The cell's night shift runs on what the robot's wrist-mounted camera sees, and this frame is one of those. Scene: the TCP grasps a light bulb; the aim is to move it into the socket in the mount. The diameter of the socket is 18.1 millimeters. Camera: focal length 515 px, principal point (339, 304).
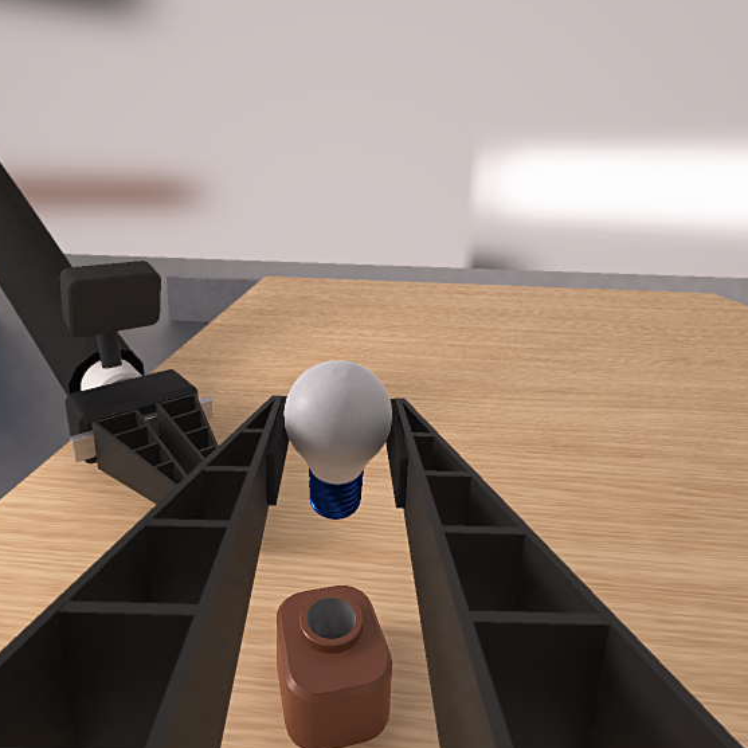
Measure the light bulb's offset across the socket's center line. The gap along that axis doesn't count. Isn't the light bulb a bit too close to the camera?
Yes

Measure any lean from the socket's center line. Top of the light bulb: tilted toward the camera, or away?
Toward

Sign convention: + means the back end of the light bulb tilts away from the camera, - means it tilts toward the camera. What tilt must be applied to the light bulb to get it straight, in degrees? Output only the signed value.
+17
